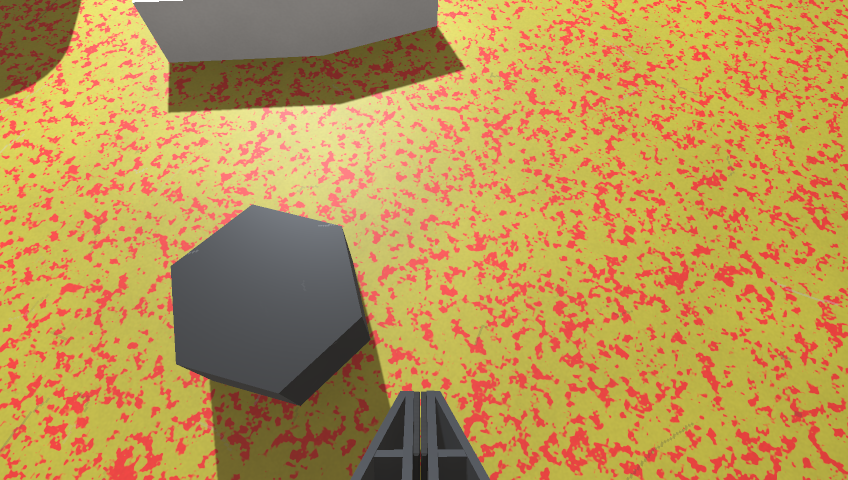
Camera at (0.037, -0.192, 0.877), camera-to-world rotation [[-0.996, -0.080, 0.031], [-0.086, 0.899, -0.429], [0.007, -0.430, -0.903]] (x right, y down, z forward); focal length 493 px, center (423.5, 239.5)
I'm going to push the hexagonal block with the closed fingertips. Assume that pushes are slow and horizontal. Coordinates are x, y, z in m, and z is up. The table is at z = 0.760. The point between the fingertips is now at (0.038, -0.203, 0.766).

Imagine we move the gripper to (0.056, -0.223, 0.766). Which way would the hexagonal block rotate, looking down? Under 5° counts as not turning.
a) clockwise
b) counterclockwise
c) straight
b
